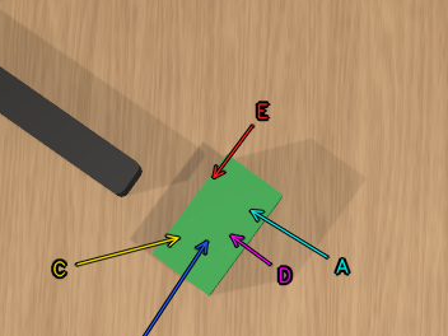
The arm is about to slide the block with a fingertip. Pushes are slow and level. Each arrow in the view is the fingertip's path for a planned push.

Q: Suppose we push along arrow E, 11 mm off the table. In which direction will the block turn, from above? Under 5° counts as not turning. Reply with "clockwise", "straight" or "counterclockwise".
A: counterclockwise
